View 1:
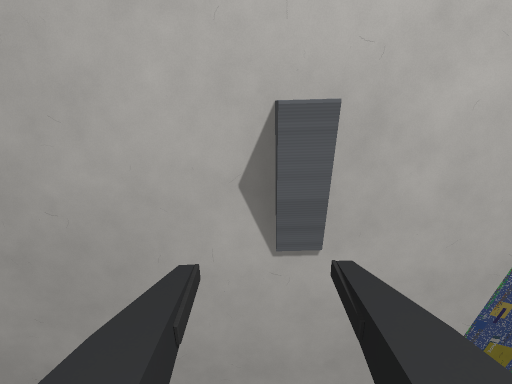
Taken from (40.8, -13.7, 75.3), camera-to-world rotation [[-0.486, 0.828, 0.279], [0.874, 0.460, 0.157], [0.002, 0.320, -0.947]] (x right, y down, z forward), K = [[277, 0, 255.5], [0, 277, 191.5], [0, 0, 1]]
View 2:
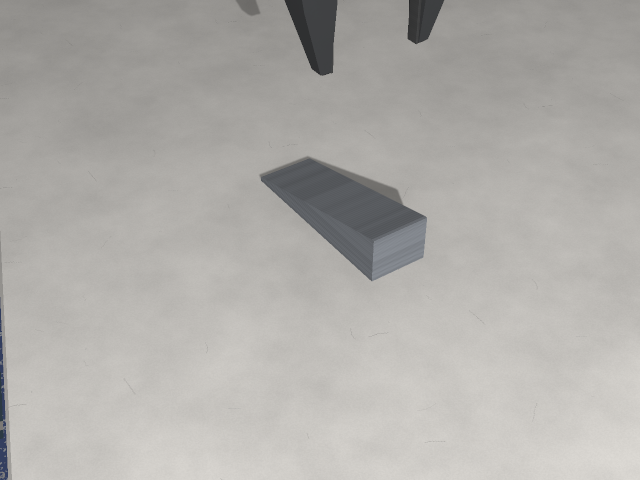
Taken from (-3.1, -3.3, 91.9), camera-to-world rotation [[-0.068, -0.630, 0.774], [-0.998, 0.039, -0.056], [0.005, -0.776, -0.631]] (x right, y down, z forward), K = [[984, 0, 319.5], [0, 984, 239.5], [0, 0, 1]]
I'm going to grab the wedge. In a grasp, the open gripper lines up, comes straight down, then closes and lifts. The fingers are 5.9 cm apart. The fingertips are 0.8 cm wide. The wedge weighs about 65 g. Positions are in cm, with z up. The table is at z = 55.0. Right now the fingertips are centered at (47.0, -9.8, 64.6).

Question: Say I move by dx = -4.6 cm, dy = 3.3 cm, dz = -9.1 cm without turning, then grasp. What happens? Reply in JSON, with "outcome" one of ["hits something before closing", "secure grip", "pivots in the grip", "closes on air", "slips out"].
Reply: {"outcome": "hits something before closing"}

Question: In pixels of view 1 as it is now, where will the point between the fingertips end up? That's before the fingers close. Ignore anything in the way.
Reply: (331, 168)

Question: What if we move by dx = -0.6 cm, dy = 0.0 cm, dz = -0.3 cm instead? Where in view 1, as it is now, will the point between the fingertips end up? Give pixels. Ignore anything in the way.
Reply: (271, 255)

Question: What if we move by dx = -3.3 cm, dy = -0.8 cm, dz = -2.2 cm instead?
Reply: (281, 185)

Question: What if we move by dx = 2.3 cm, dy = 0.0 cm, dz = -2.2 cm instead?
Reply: (243, 276)

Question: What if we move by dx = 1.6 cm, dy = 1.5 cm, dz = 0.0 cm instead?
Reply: (275, 307)
